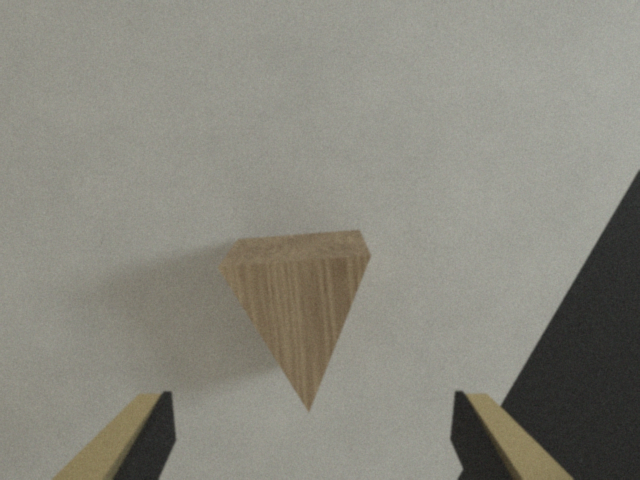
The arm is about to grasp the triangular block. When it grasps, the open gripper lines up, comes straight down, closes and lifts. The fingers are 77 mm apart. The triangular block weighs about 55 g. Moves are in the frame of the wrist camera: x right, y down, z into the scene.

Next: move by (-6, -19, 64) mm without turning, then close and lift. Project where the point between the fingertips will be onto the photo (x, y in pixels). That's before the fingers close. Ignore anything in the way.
(302, 309)

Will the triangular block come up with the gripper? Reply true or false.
true

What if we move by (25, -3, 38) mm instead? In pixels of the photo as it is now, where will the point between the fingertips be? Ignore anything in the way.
(383, 363)
